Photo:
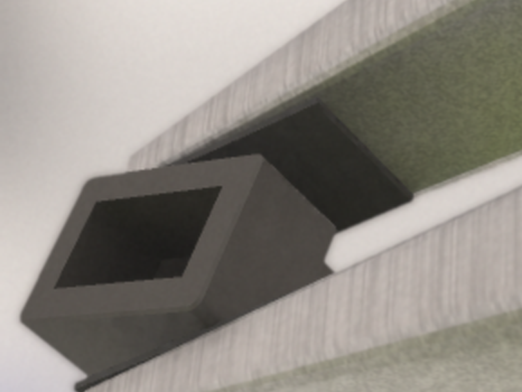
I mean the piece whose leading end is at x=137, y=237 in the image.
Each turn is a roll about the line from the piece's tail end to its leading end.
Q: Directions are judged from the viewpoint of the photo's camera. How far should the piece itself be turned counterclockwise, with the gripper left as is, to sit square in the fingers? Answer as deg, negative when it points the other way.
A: 19.5
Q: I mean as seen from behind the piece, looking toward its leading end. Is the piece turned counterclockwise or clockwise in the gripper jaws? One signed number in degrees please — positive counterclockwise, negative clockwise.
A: 19.5
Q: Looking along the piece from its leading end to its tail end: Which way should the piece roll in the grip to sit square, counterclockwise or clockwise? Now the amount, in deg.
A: Counterclockwise, 19.5 deg
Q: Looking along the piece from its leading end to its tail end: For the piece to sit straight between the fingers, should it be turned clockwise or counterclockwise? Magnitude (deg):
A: Counterclockwise, 19.5 deg
